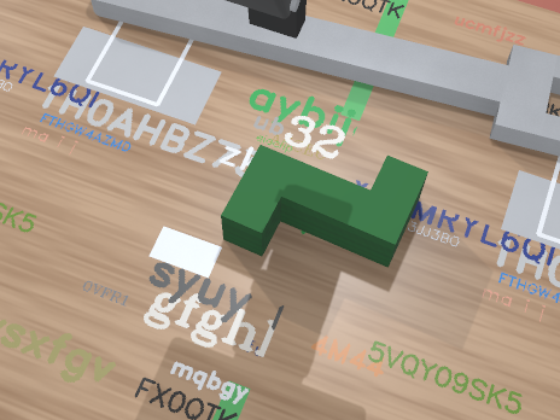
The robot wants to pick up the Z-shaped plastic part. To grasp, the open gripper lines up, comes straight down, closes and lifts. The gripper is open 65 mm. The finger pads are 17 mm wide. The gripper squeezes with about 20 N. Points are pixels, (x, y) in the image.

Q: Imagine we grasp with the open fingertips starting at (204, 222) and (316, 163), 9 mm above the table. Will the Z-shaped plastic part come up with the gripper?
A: No
